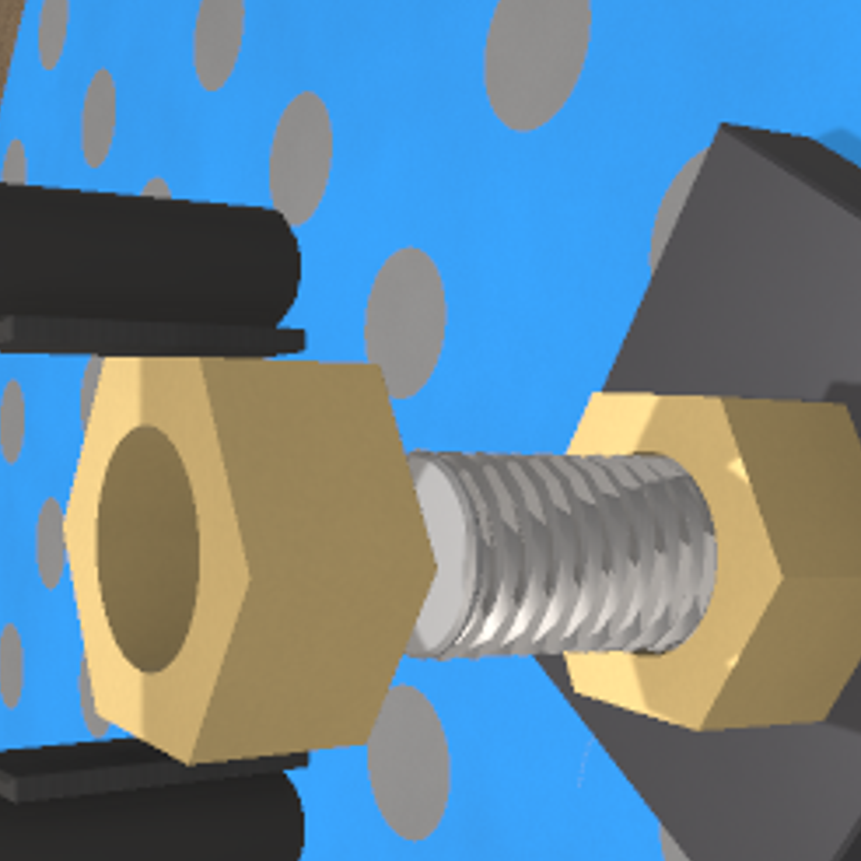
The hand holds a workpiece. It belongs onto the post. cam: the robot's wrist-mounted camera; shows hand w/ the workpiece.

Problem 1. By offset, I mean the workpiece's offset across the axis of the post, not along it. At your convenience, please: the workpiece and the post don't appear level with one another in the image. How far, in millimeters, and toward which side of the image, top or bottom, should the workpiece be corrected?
Toward the bottom, 1.1 mm

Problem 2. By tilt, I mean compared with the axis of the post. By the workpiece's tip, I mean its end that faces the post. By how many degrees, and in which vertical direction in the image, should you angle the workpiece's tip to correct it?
2° down

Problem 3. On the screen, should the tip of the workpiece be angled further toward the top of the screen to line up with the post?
No

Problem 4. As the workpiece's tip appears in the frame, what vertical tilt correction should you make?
Tip tilted down

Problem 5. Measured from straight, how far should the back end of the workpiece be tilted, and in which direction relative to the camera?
2°, away from the camera

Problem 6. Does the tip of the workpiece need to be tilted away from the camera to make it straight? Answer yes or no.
no
